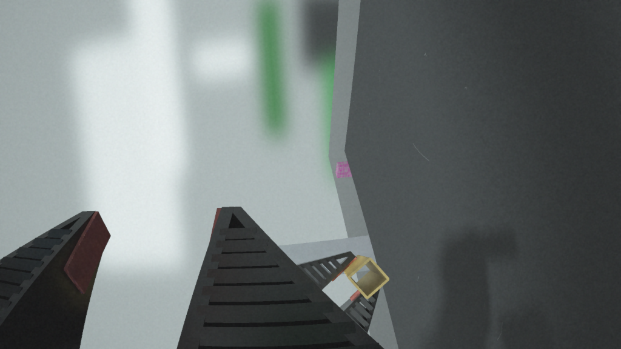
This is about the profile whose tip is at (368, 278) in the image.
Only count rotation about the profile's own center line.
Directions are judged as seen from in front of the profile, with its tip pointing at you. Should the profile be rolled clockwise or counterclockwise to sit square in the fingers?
Counterclockwise

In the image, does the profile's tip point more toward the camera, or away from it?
Toward
